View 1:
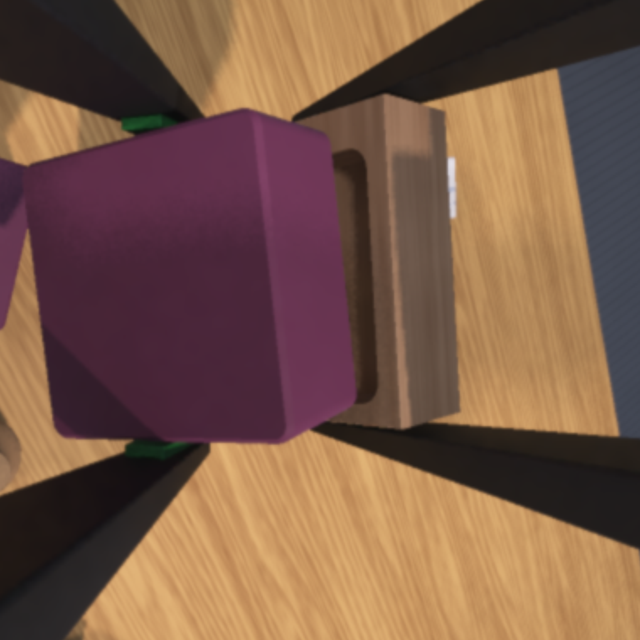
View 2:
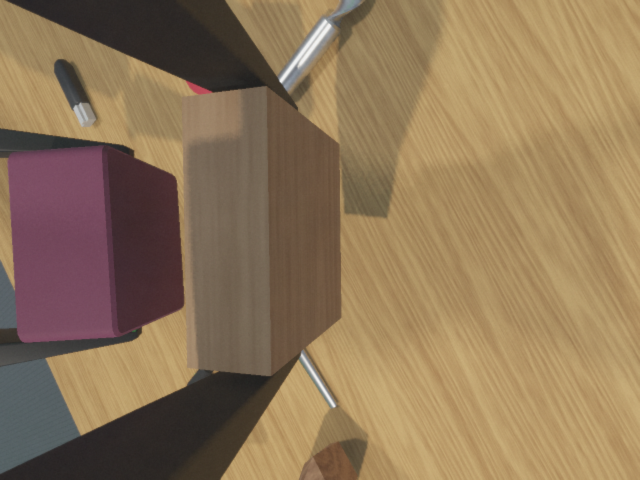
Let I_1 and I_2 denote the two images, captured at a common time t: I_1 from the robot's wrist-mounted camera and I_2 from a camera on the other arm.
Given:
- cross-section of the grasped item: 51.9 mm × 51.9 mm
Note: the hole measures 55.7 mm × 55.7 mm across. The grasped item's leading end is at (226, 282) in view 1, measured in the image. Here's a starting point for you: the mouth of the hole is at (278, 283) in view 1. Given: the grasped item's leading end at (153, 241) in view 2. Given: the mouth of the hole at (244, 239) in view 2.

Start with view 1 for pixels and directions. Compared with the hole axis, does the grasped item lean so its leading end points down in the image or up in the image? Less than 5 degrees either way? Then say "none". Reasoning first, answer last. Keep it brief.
Leading end at (226, 282)
20 mm back along its center line: (166, 289)
If it were straight, that would be at (145, 285)
The difference has a component of 4.7 px down in the image
At about 5.55 px/mm, that's 4.7 / 5.55 = 0.8 mm
Its back end leans asin(0.8 / 20) = 2° that way, so its leading end points up in the image
So: none
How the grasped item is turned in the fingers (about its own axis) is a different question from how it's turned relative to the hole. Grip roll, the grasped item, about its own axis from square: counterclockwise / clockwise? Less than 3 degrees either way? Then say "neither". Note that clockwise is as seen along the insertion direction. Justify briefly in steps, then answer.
Across its leading end, its midline runs from (213, 158) to (240, 404)
Square in the fingers, that would run from (222, 157) to (231, 404)
So it's rolled about 5° counterclockwise
So: Counterclockwise
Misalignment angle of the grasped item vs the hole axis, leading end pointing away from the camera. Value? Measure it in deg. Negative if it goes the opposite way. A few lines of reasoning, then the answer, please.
If it were straight, the grasped item would be seen about 48° from end-on
It's seen about 32° from end-on
Its back end leans 48 - 32 = 16° towards the camera, so its leading end points away from the camera
So: 16
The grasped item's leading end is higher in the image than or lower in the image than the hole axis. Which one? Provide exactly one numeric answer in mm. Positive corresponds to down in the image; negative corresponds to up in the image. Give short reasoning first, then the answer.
Leading end at (226, 282), hole at (278, 283)
Gap along the axis ≈ 27.1 mm
Pushed straight in, it lands at (315, 280)
Its miss has a component of 1.7 px up in the image
Scale that way ≈ 4.25 px/mm
Offset = 1.7 / 4.25 = 0.4 mm
So: -0.4
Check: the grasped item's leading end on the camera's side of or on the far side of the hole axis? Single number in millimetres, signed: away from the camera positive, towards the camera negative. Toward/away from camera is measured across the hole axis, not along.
-11.7
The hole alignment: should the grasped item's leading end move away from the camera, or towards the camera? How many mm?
11.7 mm away
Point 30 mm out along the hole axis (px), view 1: (180, 286)
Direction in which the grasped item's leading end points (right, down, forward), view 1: [0.50, -0.10, 0.86]
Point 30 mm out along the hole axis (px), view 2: (168, 240)
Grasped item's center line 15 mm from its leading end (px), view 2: (107, 244)
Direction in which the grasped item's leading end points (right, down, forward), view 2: [1.00, -0.07, -0.03]
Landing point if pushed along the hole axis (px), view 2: (226, 240)
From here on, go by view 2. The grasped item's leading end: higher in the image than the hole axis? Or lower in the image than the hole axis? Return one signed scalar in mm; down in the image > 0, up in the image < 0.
0.3
